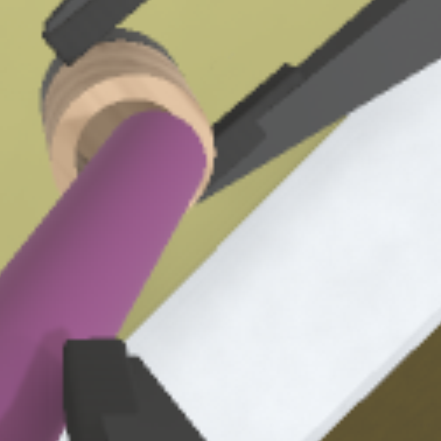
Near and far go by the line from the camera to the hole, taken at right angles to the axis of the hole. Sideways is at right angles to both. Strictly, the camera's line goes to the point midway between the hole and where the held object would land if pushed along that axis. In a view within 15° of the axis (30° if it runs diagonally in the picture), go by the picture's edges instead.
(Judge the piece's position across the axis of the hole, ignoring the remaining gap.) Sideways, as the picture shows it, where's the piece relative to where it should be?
Too far right

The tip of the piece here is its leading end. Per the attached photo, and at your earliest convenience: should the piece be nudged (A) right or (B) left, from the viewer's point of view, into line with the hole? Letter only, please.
B

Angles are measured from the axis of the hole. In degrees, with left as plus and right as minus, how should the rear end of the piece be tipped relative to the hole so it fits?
-16°
